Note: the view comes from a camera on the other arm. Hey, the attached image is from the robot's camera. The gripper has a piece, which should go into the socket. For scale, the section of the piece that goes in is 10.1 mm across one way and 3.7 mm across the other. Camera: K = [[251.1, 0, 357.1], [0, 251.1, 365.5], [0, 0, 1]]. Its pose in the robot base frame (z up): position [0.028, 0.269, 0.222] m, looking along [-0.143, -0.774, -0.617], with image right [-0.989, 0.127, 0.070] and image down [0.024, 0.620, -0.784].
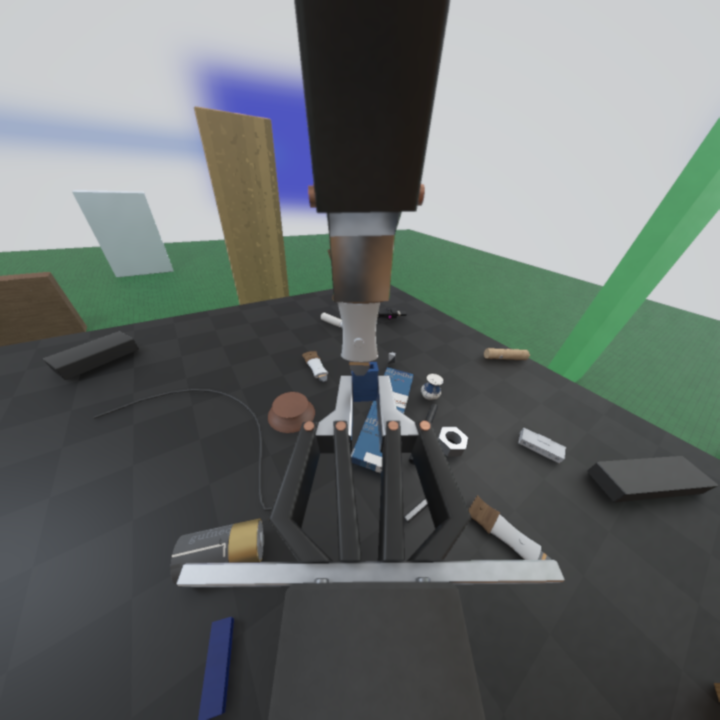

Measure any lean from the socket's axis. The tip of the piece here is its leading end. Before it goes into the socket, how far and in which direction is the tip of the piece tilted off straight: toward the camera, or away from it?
5.4° away from the camera
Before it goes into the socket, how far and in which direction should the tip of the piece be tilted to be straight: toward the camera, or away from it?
5.4° toward the camera
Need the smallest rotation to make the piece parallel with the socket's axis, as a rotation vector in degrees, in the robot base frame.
[5, -1, 0]
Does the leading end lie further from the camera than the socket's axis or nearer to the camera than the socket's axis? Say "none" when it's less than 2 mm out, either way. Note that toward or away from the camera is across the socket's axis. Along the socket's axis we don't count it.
nearer
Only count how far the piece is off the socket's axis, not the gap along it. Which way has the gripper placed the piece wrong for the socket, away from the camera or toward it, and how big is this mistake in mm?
Toward the camera, 7 mm.
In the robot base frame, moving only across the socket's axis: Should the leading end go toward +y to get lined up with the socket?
no
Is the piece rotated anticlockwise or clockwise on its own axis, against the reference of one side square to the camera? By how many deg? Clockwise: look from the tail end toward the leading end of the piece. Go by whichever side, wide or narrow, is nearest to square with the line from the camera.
clockwise, 4.2°
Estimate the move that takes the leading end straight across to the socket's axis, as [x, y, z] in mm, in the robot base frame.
[-3.5, -6.3, 0.3]
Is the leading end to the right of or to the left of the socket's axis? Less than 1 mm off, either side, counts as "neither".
left
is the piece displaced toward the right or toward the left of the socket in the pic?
toward the left
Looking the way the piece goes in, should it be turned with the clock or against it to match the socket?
Against it
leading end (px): [360, 374]
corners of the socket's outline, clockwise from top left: [355, 365], [373, 364], [374, 368], [355, 369]
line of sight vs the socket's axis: 51.2°
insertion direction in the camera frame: [0.01, 0.78, 0.62]
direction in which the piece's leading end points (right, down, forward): [0.02, 0.72, 0.69]
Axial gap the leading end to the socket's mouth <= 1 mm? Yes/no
yes
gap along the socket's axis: 0 mm
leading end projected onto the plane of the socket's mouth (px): [360, 374]
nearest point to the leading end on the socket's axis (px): [364, 366]
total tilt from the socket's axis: 5.4°
